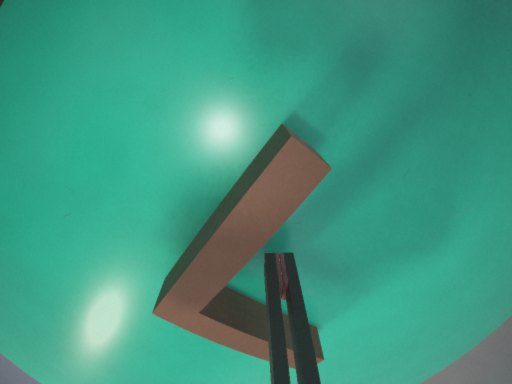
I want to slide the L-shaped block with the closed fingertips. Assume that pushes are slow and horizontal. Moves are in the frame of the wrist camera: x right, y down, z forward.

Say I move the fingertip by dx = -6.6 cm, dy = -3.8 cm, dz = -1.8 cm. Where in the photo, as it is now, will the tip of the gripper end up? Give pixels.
(134, 185)

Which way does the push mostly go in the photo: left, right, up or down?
left

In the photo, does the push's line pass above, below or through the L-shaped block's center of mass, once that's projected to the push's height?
Above it

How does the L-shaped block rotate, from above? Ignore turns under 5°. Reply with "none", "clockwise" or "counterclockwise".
counterclockwise

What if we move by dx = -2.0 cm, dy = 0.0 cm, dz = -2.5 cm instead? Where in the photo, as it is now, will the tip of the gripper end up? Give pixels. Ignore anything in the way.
(233, 277)

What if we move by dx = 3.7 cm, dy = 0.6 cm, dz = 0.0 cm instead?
(346, 270)

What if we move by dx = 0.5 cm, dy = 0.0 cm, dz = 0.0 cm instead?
(288, 261)
